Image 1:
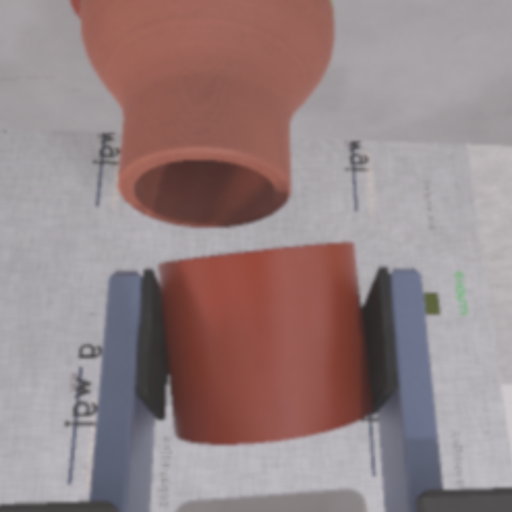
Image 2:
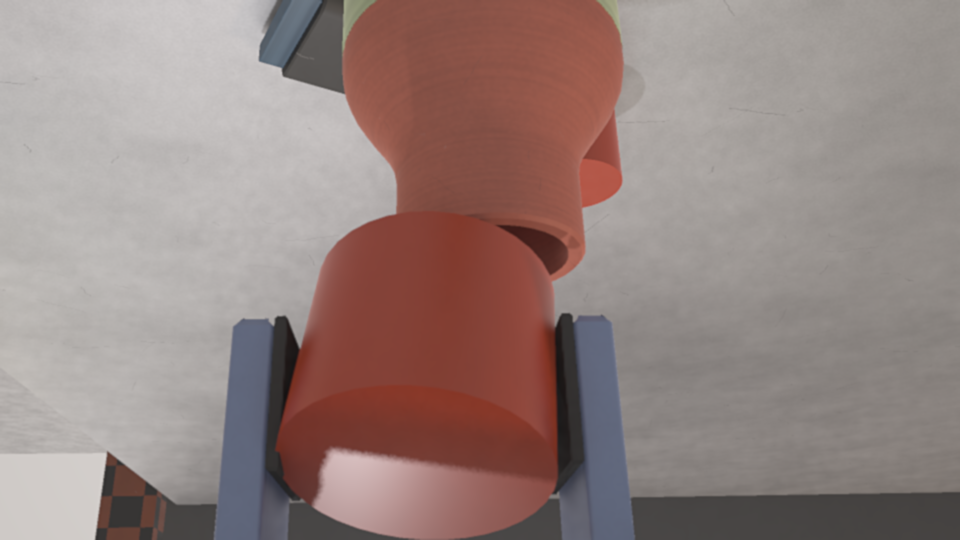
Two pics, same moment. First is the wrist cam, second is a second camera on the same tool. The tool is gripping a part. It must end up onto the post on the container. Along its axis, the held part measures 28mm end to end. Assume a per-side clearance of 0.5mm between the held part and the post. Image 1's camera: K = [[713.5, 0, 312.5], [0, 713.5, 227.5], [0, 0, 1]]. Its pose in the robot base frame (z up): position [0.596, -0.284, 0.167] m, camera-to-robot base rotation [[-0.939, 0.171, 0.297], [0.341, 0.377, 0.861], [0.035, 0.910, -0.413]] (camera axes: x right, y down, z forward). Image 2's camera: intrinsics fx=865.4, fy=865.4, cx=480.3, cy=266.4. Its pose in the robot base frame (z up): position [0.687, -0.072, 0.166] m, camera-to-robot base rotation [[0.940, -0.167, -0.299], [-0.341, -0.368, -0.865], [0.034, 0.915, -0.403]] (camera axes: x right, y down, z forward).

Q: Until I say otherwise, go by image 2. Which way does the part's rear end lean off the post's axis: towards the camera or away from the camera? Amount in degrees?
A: towards, 21 degrees
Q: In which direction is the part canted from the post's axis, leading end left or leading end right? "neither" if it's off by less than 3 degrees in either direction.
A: right
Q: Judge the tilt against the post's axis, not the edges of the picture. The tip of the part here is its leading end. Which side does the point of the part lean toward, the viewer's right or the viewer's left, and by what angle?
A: The viewer's right, 5°
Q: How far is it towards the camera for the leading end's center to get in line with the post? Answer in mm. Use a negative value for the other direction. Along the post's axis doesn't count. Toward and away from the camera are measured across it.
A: -5.9
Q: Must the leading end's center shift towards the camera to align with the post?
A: no
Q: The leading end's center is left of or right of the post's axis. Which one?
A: left
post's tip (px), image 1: (205,194)
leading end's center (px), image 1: (256,252)
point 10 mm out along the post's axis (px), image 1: (204,248)
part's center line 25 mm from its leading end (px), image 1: (272,397)
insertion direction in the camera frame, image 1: [-0.03, -0.91, 0.41]
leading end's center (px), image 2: (436,298)
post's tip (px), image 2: (490,259)
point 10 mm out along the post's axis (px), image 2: (493,320)
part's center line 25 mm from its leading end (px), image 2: (419,446)
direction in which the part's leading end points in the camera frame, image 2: [0.05, -0.71, 0.71]
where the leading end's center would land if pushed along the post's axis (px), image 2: (435,244)
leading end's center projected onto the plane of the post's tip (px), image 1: (256,208)
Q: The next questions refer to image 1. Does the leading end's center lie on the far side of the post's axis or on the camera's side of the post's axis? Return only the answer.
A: far side
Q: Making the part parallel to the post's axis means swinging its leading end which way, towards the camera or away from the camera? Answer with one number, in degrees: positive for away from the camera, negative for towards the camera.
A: 21
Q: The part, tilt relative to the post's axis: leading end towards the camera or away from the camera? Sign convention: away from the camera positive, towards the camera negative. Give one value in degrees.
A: -21
